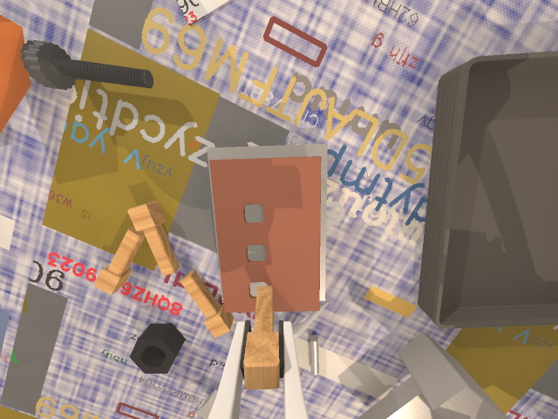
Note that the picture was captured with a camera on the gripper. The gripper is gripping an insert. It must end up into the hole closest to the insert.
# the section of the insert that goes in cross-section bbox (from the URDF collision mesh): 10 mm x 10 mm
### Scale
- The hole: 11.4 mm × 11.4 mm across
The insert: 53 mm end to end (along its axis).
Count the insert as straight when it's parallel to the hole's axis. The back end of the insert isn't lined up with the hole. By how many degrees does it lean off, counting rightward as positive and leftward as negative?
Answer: +2.9°
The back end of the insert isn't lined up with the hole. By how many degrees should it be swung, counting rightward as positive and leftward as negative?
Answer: -2.9°
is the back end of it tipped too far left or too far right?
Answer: right
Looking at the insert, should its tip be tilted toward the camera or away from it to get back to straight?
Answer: away
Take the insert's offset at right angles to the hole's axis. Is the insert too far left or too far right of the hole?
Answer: right
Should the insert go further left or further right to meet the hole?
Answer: left
